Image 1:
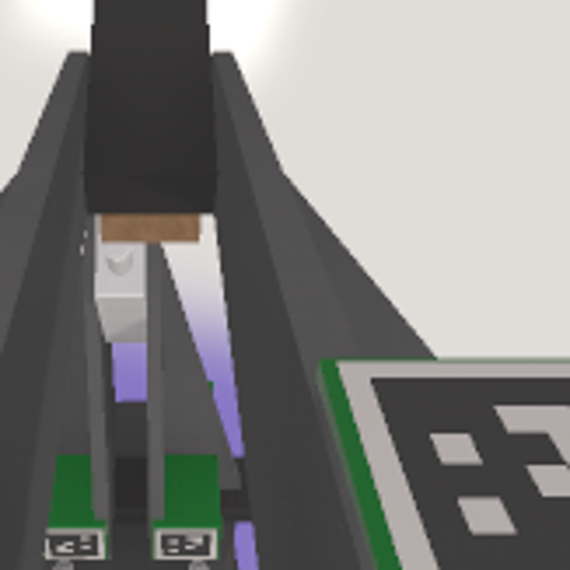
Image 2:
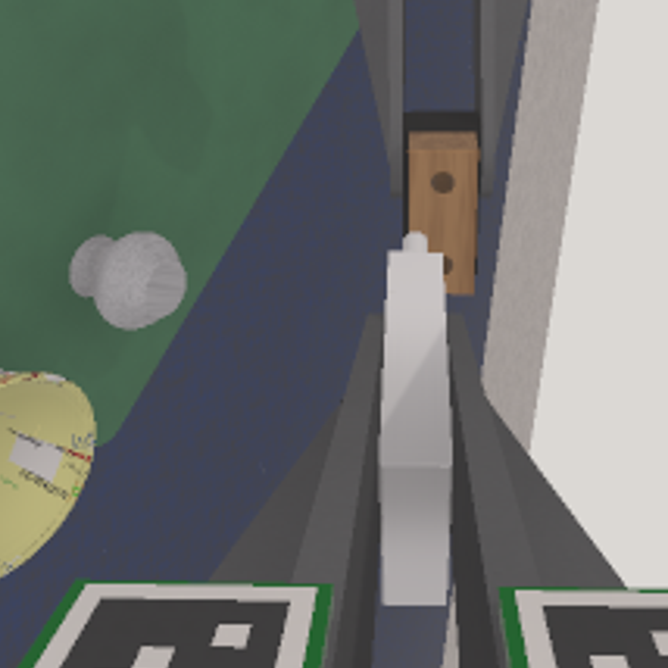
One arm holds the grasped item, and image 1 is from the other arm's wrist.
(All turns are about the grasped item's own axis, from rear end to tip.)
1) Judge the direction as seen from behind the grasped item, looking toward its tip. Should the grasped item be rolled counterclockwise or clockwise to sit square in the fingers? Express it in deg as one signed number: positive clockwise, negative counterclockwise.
-0.4
